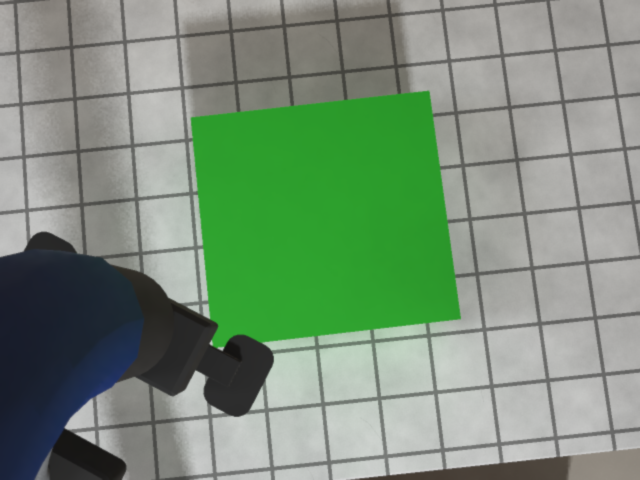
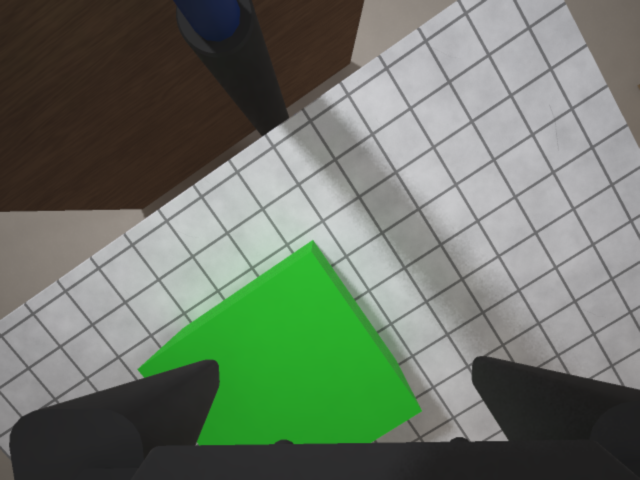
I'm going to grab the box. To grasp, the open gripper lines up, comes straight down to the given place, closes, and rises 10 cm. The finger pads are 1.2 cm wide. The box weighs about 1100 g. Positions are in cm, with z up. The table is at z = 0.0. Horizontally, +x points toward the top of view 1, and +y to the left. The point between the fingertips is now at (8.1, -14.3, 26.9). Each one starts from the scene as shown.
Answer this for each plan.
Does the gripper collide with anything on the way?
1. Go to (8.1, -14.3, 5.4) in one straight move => Yes
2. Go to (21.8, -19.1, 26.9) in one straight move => No
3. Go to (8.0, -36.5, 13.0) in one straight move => No
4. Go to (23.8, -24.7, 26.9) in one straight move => No
